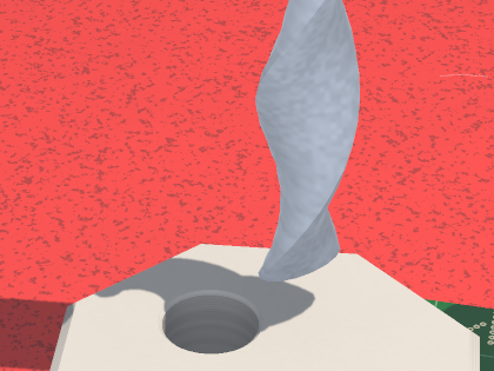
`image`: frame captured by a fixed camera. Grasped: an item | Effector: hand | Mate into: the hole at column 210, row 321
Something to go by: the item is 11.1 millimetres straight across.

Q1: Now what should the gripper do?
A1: Tilt the item's tail end 3.3° away from the viewer, pivoting on its lower end. Move the item 10.1 mm to the left and 1.3 mm toward the viewer. Then guide it straight in.
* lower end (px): [299, 260]
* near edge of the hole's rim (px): [208, 351]
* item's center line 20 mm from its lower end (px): [306, 116]
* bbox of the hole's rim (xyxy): [162, 291, 258, 351]
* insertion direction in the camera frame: [0.05, 0.75, 0.66]
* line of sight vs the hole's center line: 52.0°
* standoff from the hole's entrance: 8.2 mm
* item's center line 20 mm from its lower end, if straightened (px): [308, 111]
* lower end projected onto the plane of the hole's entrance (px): [296, 317]
